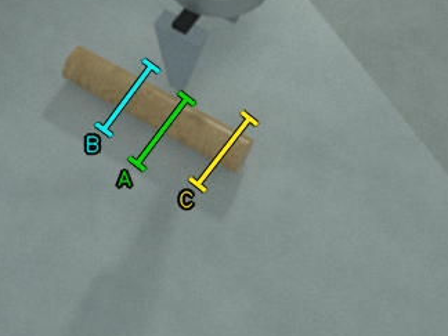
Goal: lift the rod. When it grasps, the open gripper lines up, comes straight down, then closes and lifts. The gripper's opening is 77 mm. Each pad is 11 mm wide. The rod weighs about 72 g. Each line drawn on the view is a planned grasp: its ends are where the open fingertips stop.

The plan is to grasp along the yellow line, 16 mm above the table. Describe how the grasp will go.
It's held firmly, and lifts cleanly.
